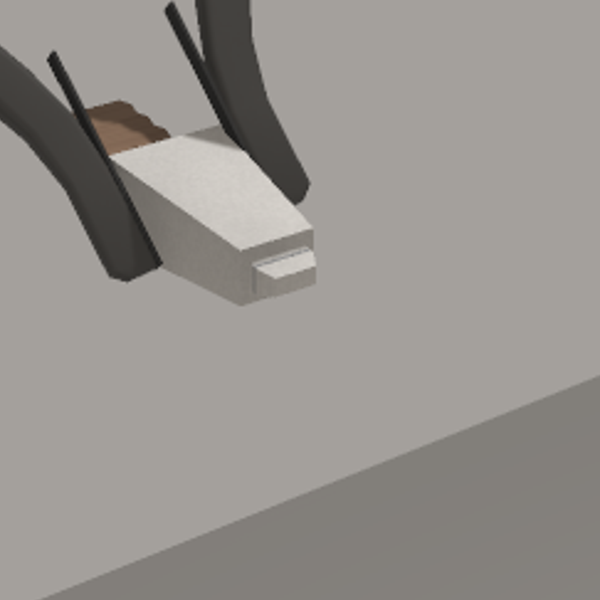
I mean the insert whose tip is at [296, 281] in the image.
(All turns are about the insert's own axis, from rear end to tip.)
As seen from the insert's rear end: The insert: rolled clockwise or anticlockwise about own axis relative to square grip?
anticlockwise
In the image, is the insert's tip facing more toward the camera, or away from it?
toward
